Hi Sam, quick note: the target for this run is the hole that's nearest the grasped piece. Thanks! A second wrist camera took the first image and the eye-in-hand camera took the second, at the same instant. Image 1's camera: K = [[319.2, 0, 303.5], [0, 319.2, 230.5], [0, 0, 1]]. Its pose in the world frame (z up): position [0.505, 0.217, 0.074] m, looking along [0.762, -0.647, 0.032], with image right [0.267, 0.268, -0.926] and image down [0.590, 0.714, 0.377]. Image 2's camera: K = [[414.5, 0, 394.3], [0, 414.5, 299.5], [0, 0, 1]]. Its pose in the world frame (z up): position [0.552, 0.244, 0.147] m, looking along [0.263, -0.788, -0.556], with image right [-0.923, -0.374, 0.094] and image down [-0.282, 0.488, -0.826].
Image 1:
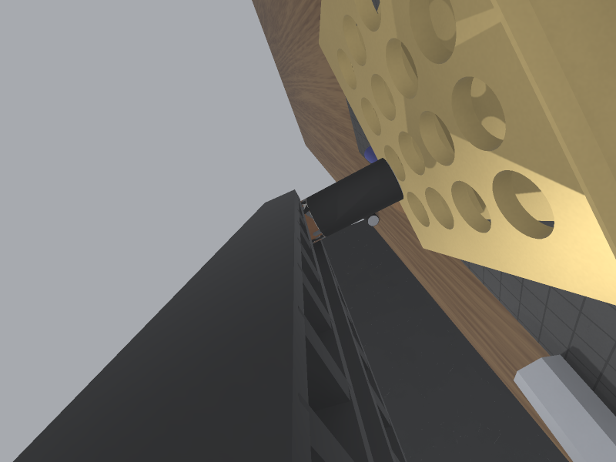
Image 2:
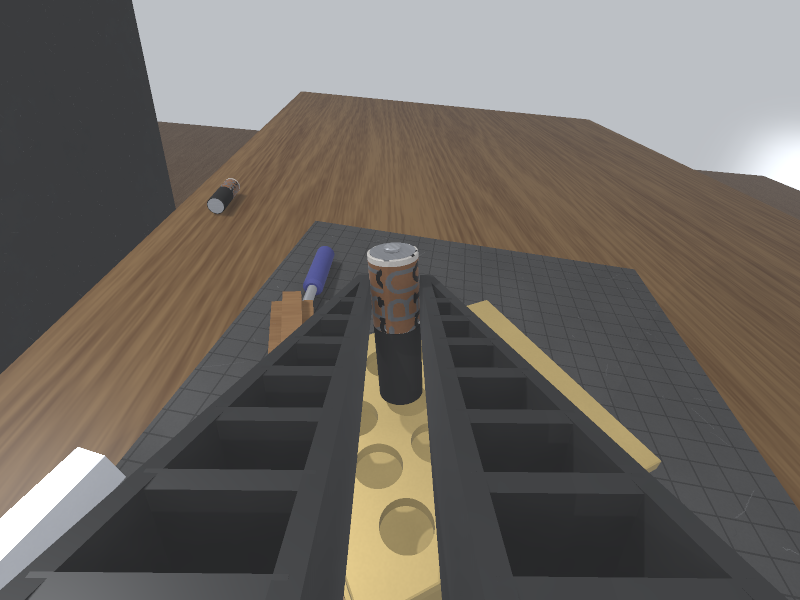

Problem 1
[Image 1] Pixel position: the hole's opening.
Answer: [411, 153]
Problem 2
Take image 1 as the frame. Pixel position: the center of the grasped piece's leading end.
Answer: [393, 178]
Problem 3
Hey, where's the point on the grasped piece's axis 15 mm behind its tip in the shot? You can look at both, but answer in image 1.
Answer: [349, 200]
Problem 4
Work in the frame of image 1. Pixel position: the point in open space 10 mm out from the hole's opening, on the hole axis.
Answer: [383, 168]
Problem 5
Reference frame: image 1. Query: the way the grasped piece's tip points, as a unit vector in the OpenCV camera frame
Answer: [0.87, -0.44, -0.20]
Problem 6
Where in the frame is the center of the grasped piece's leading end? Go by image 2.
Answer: [401, 391]
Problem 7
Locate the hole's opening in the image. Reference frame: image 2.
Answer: [407, 398]
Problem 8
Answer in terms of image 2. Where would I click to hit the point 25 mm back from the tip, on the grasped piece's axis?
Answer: [397, 327]
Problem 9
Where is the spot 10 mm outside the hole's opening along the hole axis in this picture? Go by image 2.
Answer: [408, 379]
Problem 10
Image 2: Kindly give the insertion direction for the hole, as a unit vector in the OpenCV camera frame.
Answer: [-0.01, 0.81, 0.59]
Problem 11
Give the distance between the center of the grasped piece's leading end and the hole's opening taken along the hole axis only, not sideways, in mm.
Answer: 9.3
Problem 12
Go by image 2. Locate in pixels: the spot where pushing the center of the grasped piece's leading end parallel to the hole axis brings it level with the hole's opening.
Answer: [400, 409]
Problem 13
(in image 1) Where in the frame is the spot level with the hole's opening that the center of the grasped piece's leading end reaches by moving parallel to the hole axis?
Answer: [420, 163]
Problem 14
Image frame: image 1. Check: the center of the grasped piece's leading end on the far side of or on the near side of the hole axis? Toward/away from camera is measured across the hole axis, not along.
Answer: Near side
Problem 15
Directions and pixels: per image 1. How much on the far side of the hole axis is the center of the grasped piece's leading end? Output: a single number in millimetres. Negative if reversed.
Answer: -3.3
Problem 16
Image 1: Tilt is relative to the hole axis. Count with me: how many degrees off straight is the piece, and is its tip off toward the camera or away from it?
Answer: 9 degrees, toward the camera.
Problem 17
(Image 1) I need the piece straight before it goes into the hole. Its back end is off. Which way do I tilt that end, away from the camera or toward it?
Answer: Toward the camera.
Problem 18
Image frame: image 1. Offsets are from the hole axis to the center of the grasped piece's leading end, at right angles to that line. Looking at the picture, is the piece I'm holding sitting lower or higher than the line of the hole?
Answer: lower
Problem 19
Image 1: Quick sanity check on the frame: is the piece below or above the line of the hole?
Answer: Below
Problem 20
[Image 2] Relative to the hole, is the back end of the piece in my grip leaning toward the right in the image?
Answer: No
